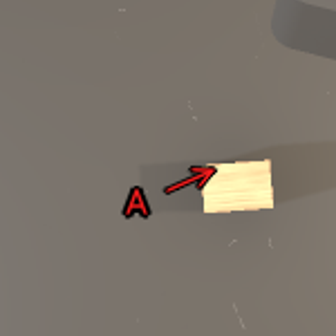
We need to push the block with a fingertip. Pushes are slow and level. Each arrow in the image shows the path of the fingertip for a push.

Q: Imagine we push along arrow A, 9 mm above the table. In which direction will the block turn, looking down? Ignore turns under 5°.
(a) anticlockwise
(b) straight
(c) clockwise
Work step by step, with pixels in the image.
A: The push goes from (167, 190) to (212, 170).
In the image, it goes mostly right.
The center of mass is at (236, 186).
The push's line passes above the center of mass.
Pushing right, above the center of mass, turns it clockwise.
Answer: c
